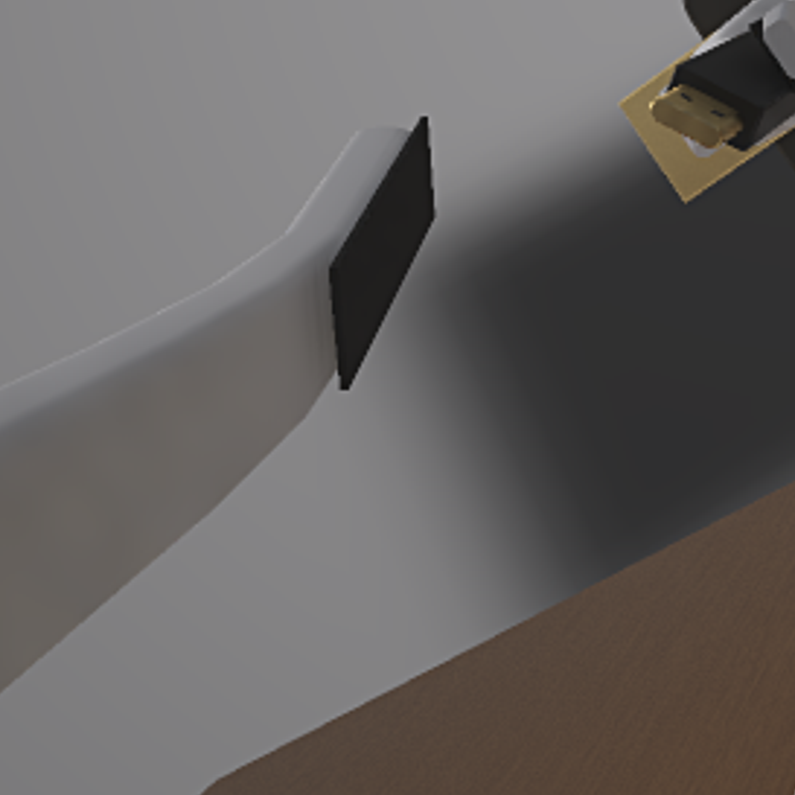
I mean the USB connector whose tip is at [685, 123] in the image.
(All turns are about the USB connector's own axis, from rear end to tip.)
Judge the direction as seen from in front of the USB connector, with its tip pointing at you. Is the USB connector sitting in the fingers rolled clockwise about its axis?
No

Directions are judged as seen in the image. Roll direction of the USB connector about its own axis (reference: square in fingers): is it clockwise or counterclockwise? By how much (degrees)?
Counterclockwise, 30.3°

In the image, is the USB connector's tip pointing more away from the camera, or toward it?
Toward
